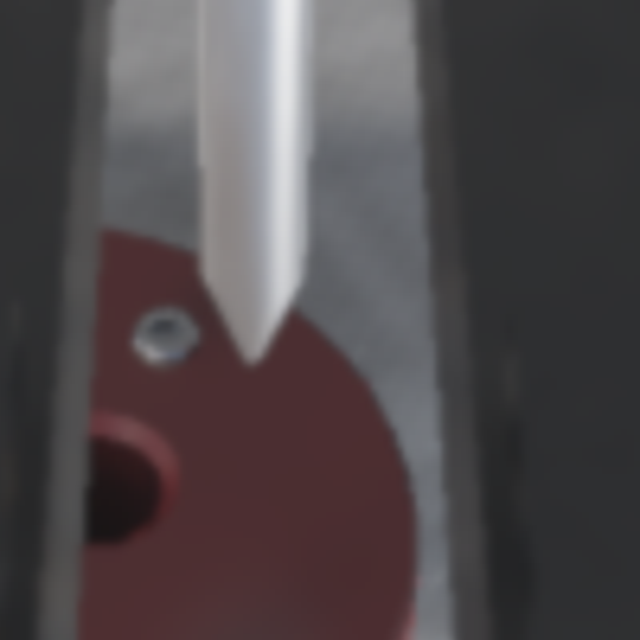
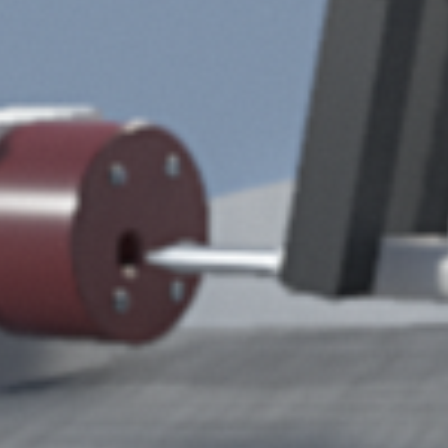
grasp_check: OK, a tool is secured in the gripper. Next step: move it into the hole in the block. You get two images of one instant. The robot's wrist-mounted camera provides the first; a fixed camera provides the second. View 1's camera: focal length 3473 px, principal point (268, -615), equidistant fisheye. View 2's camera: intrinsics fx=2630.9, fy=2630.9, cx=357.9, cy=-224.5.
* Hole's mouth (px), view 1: (96, 480)
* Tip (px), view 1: (251, 356)
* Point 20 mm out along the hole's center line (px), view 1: (88, 281)
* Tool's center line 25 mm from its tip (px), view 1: (255, 75)
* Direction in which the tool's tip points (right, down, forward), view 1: [-0.01, 0.79, 0.61]
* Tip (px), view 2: (148, 257)
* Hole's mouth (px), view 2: (130, 251)
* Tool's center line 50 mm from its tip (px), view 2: (338, 266)
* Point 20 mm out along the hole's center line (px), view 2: (201, 254)
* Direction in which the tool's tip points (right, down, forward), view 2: [-0.82, 0.07, 0.57]
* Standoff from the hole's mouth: 13 mm
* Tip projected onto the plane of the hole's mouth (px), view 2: (102, 255)
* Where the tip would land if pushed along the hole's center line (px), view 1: (249, 479)
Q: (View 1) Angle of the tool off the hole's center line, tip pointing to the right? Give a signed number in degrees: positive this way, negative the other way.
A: 0
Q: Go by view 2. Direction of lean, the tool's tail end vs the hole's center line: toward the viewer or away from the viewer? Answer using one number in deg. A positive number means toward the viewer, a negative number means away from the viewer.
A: 0
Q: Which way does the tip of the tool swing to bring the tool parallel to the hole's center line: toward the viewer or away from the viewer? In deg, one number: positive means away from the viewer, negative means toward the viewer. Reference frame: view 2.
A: 0
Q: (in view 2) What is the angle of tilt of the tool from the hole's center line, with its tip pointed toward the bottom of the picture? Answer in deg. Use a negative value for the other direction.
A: 0
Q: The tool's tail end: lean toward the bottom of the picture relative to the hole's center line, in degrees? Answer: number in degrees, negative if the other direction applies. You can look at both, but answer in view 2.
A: 0
